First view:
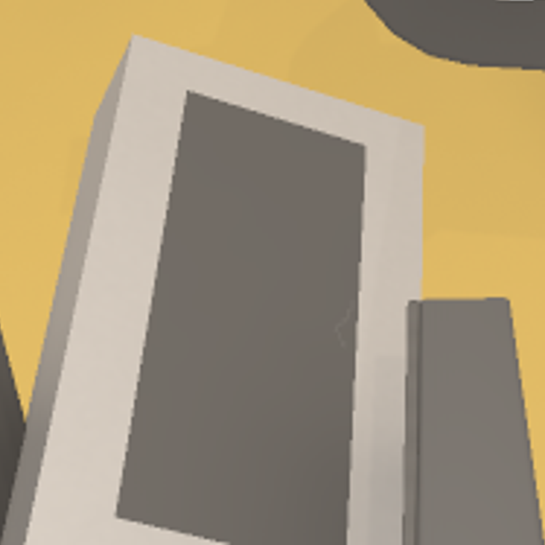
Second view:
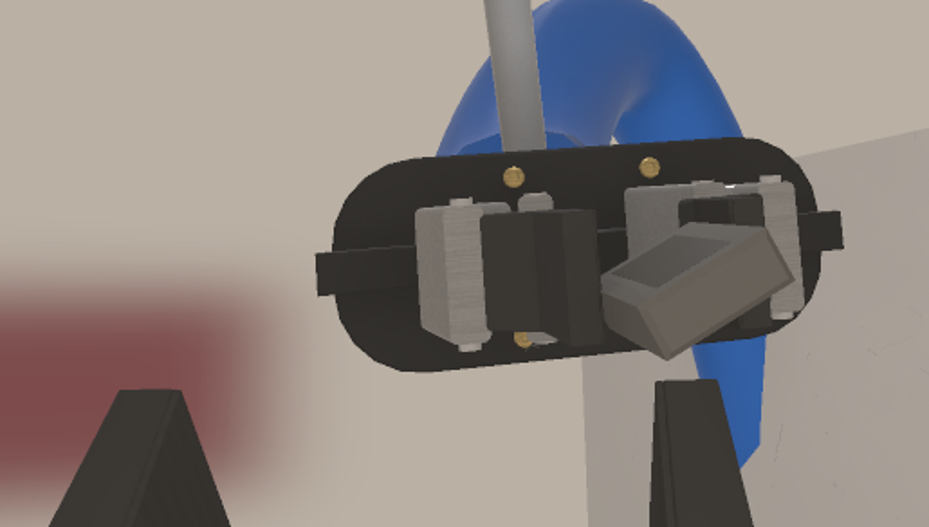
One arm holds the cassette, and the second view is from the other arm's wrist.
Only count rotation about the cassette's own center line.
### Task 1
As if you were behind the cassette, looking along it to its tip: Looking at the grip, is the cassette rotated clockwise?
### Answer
Yes

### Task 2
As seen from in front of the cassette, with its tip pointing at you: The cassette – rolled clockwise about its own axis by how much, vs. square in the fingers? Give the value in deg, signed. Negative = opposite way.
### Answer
-25

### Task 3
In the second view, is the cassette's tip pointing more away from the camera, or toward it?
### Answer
Toward

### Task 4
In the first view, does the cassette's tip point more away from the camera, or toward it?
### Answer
Away

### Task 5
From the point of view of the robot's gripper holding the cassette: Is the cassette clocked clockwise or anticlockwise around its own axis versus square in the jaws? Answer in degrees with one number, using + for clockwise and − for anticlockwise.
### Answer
+25
